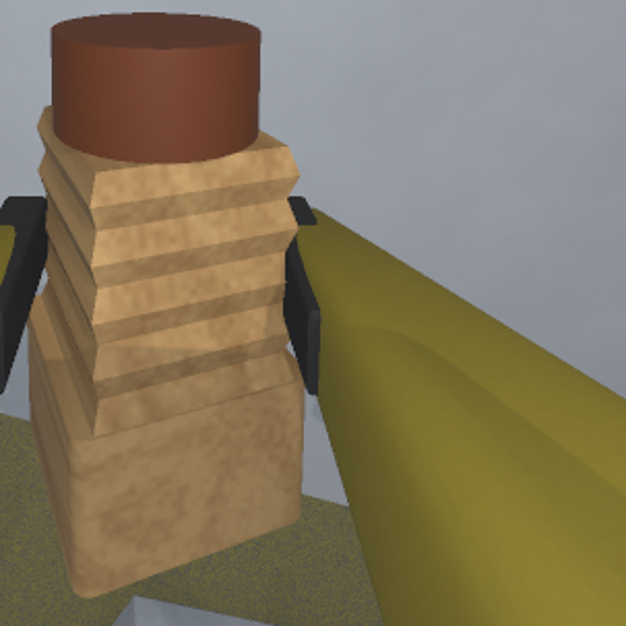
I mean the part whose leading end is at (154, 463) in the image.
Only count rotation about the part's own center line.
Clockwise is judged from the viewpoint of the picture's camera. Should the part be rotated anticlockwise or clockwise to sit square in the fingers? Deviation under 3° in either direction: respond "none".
Clockwise
